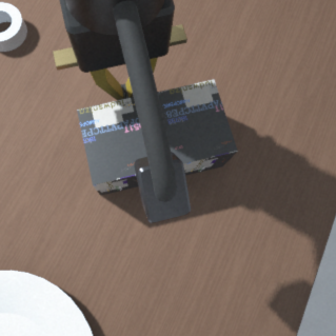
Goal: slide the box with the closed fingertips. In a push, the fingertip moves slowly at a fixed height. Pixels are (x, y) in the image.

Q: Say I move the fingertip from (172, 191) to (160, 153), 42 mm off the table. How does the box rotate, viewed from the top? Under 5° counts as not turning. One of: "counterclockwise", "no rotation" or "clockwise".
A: no rotation
